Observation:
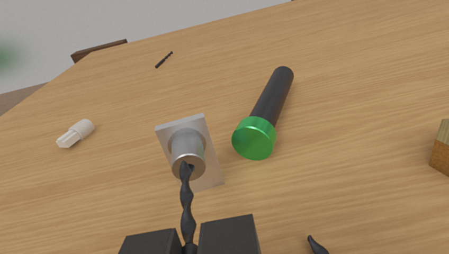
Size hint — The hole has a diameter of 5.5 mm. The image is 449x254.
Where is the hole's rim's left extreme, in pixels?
(182, 169)

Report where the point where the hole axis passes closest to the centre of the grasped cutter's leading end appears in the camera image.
(189, 174)

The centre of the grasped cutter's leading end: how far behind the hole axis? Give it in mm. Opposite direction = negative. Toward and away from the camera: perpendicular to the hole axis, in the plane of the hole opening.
-5.6

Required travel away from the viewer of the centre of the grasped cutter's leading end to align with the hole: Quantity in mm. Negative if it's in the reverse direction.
+5.6

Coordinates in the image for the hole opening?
(188, 168)

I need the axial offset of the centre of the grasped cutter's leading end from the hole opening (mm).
4.4 mm

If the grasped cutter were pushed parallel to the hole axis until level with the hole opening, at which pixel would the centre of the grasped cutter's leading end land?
(184, 158)

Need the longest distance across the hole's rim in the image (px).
12 px

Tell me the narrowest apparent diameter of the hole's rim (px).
9 px

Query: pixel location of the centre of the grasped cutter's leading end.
(185, 164)

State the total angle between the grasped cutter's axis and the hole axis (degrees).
0.0°
